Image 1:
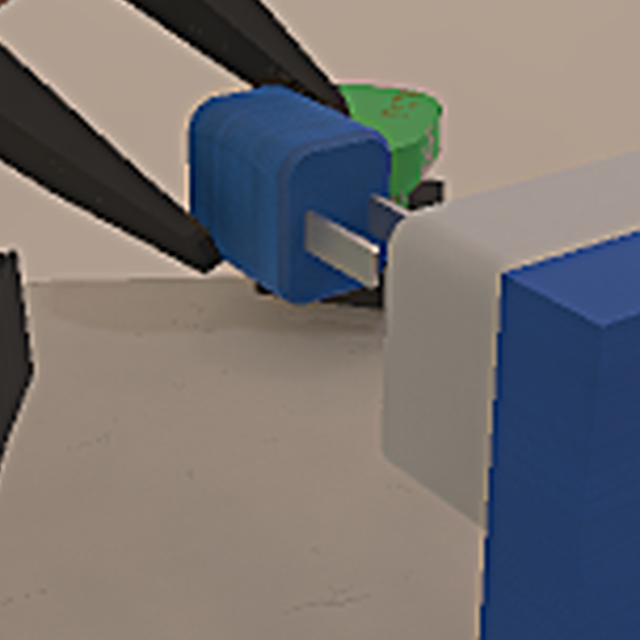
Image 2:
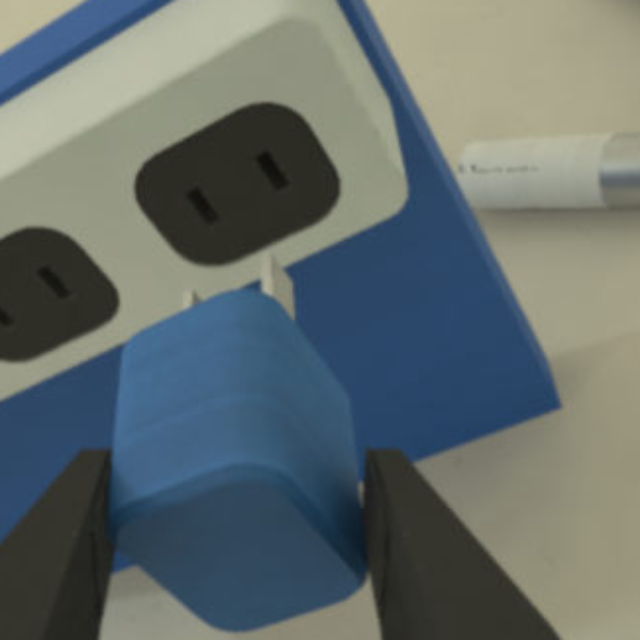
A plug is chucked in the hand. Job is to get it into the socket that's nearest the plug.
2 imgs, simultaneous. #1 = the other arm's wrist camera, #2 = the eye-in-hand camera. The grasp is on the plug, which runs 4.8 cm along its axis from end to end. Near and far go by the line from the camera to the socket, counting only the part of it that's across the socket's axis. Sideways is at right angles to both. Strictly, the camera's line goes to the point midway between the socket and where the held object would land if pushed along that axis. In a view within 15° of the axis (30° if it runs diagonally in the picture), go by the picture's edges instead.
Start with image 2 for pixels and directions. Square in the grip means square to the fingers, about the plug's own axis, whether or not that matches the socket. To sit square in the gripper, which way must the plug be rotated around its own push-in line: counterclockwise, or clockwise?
It must be rotated clockwise, by 31 degrees.
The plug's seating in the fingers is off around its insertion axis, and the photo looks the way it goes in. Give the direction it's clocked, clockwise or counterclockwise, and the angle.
counterclockwise, 31°
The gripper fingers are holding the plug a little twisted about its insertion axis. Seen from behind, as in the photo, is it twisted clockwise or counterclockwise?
Counterclockwise
